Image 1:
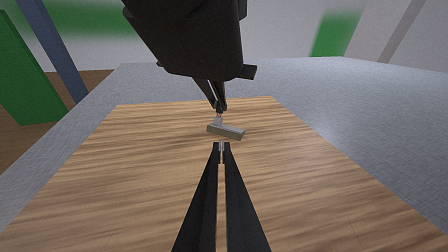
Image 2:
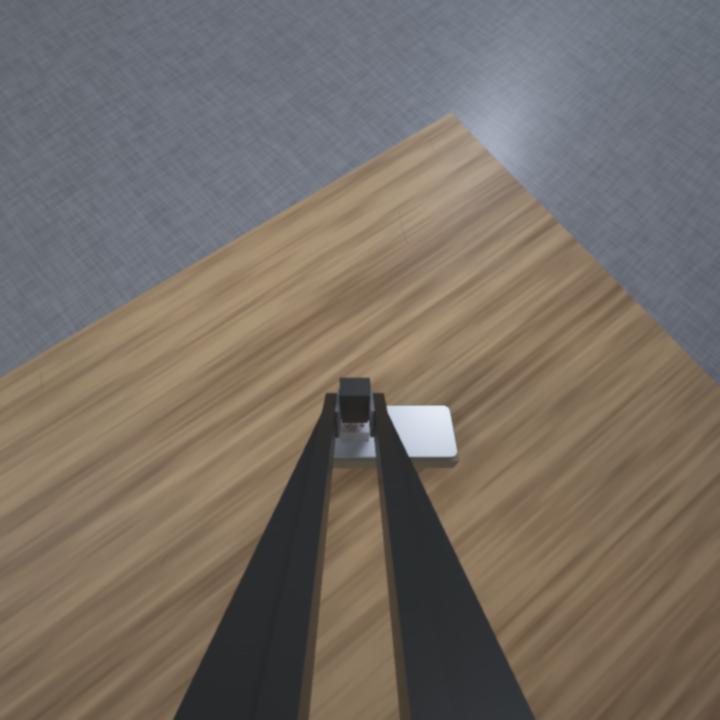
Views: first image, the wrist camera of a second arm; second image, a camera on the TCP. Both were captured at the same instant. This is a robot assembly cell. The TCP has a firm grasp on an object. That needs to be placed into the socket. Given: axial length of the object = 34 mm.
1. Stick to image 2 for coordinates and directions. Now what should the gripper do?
It's lined up and straight, so push it straight in.
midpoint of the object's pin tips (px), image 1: [218, 117]
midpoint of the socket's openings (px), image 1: [218, 117]
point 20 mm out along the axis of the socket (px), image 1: [220, 106]
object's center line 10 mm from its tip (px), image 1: [219, 111]
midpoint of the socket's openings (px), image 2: [354, 421]
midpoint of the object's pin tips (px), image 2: [354, 421]
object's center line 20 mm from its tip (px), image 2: [354, 402]
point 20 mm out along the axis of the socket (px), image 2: [354, 403]
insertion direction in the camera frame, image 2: [-0.02, 0.55, 0.84]
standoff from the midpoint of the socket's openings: 0.1 mm
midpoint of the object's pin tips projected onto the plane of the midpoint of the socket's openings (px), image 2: [354, 421]
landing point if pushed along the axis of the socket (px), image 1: [218, 117]

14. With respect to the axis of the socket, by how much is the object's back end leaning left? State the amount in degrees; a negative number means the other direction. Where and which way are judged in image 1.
0.0

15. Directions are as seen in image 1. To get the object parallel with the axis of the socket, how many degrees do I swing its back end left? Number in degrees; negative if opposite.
0.0
